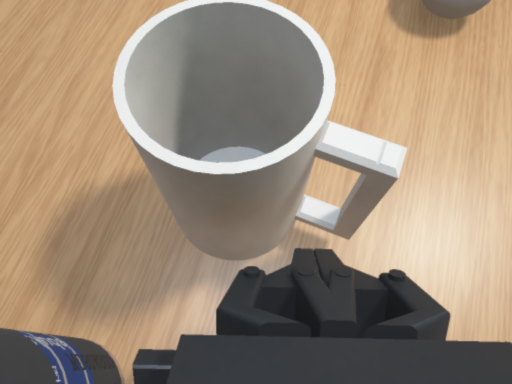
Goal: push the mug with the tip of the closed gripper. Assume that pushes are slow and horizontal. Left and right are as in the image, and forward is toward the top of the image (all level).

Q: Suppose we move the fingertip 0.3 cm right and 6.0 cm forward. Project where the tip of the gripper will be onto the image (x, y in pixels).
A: (311, 128)

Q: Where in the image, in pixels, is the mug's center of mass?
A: (246, 165)

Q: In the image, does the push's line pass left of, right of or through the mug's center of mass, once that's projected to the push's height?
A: Right of it

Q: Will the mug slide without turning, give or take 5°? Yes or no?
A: No

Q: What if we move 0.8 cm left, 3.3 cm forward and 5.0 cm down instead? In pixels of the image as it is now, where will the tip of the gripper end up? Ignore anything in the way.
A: (278, 230)

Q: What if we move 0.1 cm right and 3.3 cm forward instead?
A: (309, 192)

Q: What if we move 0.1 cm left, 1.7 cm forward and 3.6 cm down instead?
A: (296, 257)

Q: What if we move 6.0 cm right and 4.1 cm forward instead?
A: (461, 173)

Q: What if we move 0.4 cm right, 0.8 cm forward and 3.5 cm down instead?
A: (307, 277)

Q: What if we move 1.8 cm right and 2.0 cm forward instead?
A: (358, 224)

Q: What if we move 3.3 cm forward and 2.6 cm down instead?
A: (298, 214)

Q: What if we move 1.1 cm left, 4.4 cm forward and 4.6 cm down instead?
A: (271, 207)
